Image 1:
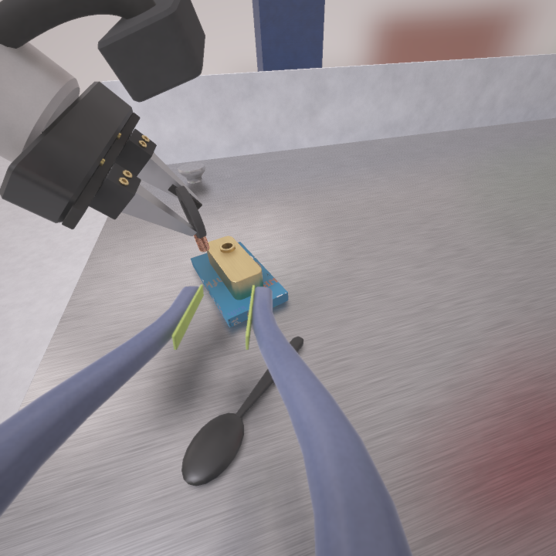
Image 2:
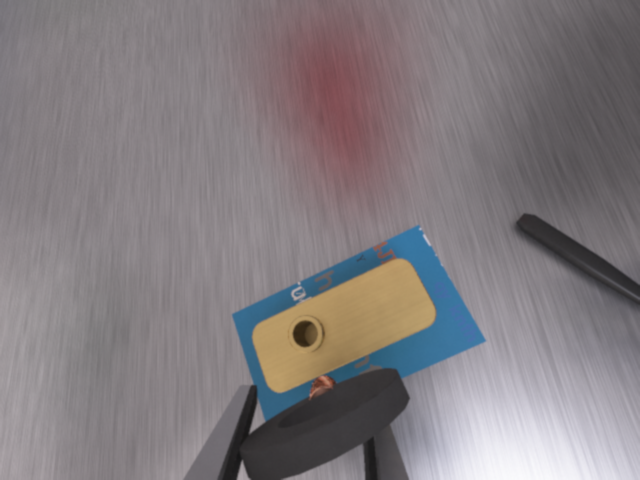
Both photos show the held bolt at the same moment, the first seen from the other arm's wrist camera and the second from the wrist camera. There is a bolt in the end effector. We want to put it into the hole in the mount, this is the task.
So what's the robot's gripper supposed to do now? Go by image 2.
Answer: Tilt the bolt's back end 12.5° to the left, pivoting on its tip. Move the bolt 9 mm to the left and 20 mm toward the top of the picture. Then push it straight in.
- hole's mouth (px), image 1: (227, 245)
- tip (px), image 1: (204, 248)
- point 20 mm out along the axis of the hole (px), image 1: (223, 227)
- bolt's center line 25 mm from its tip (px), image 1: (196, 228)
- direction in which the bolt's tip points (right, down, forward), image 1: [0.02, 0.61, 0.79]
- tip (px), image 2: (324, 389)
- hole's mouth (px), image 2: (305, 333)
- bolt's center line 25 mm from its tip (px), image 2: (325, 403)
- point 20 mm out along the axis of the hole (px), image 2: (290, 332)
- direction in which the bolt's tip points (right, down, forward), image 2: [0.01, 0.27, 0.96]
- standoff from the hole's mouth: 6 mm
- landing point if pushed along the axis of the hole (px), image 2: (327, 387)
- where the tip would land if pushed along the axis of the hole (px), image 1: (205, 253)

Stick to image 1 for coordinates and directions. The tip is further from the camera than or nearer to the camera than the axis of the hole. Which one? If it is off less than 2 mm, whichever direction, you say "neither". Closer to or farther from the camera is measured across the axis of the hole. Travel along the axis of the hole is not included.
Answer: nearer

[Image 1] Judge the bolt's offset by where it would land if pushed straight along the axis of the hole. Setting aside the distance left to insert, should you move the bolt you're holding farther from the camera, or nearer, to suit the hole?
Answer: Farther
